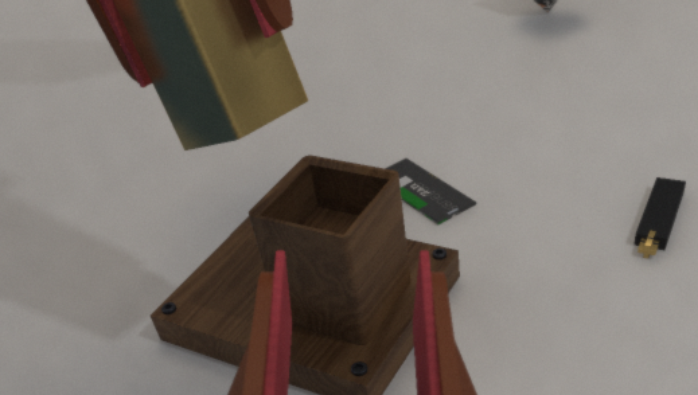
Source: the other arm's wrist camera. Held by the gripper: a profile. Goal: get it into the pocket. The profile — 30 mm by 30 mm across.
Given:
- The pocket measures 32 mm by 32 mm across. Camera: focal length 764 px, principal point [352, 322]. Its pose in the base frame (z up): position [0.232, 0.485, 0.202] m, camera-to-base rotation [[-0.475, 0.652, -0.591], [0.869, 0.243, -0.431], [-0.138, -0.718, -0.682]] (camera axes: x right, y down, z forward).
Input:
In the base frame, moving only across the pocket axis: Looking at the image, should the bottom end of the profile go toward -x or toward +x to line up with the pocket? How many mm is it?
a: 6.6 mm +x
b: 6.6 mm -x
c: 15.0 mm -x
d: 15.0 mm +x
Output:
c
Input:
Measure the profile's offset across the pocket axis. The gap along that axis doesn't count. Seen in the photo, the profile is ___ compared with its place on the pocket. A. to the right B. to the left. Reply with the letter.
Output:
B
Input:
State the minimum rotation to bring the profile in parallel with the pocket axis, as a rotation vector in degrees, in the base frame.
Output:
[-20, 8, 0]
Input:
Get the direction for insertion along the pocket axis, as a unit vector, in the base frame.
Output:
[0.00, 0.00, -1.00]
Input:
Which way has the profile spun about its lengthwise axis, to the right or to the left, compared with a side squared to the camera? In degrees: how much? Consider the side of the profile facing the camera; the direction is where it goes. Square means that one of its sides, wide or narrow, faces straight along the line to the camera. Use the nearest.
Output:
Right, 36°
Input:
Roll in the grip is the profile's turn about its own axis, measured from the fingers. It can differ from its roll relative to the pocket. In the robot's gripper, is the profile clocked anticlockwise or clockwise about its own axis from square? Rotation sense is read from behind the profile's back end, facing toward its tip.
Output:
Clockwise
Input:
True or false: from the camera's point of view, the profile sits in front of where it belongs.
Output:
True
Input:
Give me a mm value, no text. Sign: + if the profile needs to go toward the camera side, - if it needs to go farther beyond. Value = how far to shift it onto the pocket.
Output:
-3.7
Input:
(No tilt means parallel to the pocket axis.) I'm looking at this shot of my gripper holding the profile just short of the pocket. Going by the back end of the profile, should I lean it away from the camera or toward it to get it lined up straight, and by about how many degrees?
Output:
Toward the camera, 19°
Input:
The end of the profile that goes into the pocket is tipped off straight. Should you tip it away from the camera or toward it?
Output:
away
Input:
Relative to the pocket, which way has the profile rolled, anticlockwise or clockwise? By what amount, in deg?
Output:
Clockwise, 9°
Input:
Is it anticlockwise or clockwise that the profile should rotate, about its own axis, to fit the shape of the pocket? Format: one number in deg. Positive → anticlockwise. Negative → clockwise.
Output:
9
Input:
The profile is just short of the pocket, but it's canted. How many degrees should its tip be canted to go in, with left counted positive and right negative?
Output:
+10°
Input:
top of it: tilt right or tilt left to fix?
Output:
right
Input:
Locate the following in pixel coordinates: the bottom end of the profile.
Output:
[246, 125]
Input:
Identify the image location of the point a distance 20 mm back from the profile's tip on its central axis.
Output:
[217, 60]
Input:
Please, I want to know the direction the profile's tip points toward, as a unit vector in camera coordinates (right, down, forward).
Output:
[0.36, 0.84, 0.40]
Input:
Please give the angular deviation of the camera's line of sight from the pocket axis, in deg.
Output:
57°
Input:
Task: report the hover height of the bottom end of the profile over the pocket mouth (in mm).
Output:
31.6 mm
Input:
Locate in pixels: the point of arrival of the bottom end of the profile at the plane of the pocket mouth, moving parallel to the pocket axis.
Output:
[268, 211]
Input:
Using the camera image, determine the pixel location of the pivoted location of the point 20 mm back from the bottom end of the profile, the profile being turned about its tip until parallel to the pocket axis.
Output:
[229, 62]
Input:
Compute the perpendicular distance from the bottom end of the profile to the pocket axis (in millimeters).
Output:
19.6 mm
